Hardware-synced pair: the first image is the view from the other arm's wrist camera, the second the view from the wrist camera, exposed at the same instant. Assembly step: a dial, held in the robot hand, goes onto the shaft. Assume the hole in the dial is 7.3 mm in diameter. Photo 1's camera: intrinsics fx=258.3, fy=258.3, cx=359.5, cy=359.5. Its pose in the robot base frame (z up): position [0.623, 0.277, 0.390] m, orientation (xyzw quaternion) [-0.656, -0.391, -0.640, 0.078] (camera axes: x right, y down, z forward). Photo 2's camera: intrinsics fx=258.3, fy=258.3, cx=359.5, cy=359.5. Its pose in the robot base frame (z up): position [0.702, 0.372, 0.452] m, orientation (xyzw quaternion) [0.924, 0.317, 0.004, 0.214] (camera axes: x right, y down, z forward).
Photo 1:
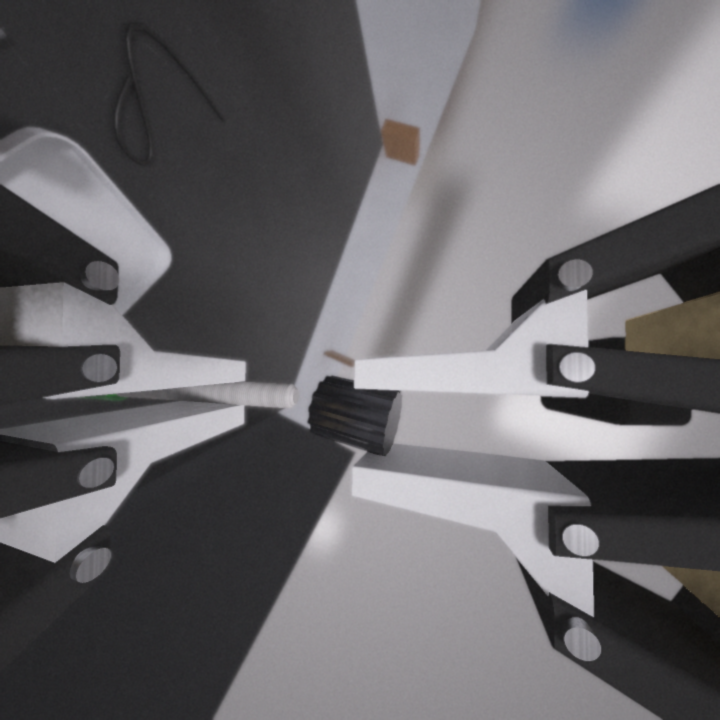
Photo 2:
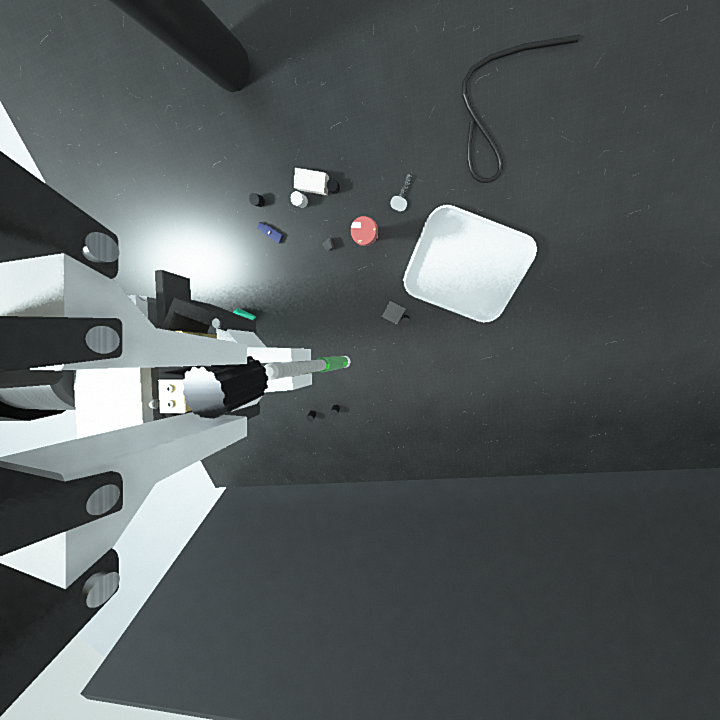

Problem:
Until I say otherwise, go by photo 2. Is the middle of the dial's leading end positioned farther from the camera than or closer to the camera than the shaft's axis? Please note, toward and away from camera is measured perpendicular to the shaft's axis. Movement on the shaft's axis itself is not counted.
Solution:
Farther
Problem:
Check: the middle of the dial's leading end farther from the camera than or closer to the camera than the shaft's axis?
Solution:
Farther
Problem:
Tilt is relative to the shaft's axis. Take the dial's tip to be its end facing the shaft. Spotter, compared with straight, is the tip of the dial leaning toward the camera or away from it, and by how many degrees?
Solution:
Toward the camera, 9°
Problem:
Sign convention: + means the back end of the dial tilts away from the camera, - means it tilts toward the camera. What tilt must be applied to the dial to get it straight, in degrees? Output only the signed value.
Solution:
-9
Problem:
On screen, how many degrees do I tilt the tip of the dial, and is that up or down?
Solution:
8°, down
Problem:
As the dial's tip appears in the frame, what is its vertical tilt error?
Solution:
Tip tilted up
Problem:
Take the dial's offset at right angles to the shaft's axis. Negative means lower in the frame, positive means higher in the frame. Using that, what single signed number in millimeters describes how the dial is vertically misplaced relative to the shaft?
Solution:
-1 mm
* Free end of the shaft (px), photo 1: [296, 396]
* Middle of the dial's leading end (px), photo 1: [324, 404]
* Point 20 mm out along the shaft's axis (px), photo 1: [364, 400]
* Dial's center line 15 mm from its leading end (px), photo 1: [376, 418]
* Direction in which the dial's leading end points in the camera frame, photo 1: [-0.92, -0.18, 0.35]
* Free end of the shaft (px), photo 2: [268, 371]
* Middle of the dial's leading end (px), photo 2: [249, 377]
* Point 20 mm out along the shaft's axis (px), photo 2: [235, 376]
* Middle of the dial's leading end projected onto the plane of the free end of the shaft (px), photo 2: [263, 375]
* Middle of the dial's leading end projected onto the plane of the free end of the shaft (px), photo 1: [292, 402]
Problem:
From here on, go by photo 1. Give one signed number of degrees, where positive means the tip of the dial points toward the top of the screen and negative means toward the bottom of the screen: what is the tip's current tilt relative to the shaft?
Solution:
10
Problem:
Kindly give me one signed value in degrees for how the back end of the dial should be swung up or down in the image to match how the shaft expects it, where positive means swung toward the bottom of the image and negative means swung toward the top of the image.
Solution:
-10°
